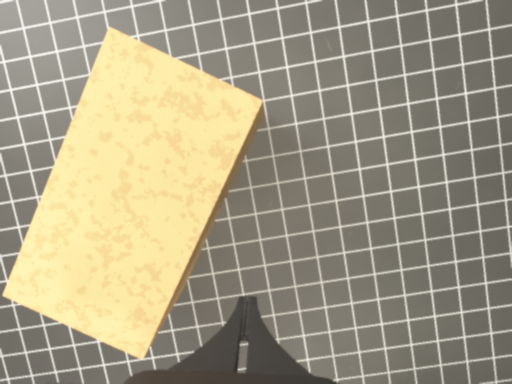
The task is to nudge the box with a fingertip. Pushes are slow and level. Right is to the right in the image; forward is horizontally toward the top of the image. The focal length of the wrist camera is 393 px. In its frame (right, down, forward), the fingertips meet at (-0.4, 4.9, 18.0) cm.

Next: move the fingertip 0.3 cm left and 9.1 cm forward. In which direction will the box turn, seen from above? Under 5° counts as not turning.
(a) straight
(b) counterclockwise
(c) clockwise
b

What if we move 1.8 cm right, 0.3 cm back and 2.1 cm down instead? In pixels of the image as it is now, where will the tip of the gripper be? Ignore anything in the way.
(284, 289)

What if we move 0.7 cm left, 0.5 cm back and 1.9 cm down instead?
(236, 293)
